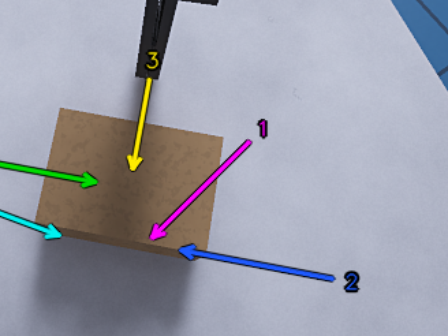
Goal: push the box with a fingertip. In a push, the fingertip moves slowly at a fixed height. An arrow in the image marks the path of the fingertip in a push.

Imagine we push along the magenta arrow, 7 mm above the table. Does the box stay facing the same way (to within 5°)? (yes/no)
no
